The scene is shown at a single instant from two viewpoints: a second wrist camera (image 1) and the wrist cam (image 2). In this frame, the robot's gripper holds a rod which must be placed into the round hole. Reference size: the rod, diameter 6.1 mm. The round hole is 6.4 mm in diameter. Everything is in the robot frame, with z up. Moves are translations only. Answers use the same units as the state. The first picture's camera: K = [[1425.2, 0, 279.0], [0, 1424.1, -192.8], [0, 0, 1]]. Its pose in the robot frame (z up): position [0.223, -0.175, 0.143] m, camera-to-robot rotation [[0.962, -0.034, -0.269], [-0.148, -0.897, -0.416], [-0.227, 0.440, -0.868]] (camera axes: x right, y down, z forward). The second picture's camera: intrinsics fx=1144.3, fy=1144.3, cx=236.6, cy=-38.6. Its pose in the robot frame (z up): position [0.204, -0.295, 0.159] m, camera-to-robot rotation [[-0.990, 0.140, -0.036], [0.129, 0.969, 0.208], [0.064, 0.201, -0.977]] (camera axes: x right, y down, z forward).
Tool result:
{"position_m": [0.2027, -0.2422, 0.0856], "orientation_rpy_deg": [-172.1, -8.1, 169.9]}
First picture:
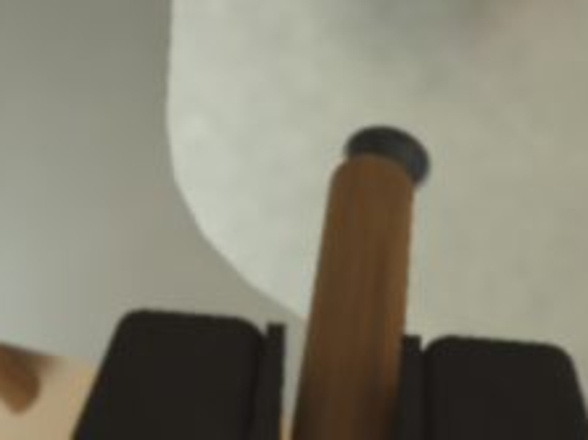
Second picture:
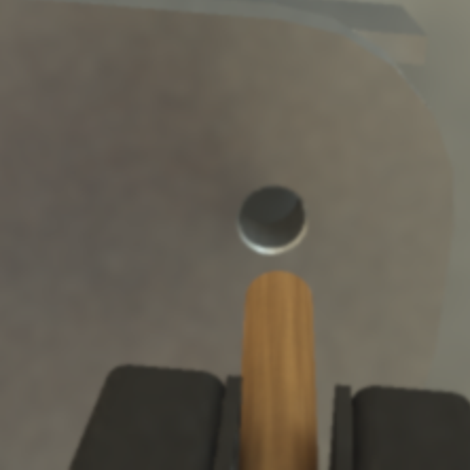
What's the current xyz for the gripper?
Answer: [0.2027, -0.2422, 0.0856]
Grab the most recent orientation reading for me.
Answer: [-172.1, -8.1, 169.9]
